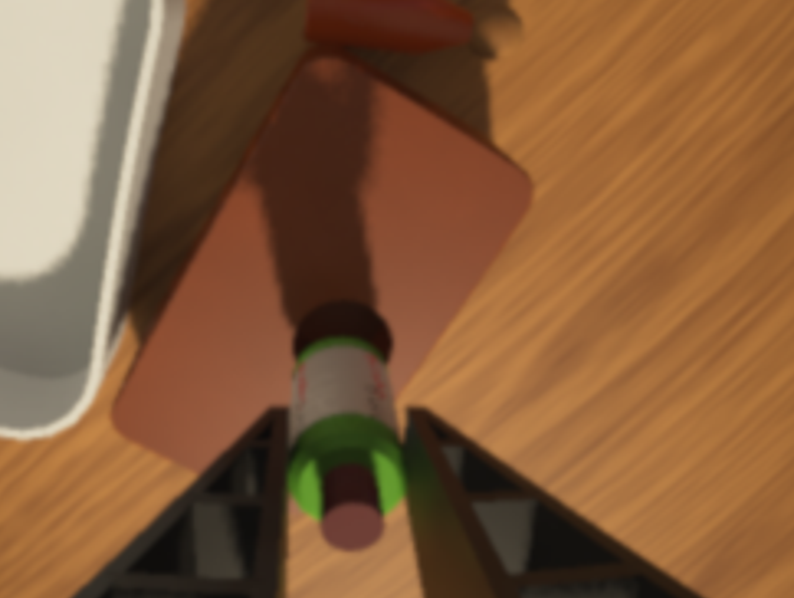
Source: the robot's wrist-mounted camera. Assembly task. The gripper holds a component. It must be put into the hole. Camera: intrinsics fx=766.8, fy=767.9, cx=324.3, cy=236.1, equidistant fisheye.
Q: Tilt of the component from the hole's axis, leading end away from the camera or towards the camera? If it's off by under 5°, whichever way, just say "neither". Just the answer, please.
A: neither

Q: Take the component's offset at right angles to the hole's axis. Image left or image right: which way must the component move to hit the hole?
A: Image right

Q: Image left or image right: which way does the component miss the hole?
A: Image left

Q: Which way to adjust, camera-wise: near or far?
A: Near.

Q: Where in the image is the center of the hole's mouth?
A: [342, 346]

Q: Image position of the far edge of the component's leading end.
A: [343, 410]

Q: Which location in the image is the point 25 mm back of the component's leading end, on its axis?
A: [345, 435]

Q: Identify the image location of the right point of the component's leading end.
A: [379, 373]

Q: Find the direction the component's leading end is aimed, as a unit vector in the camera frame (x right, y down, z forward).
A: [-0.02, -0.32, 0.95]

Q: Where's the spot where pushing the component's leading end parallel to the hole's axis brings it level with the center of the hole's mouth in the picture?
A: [338, 355]
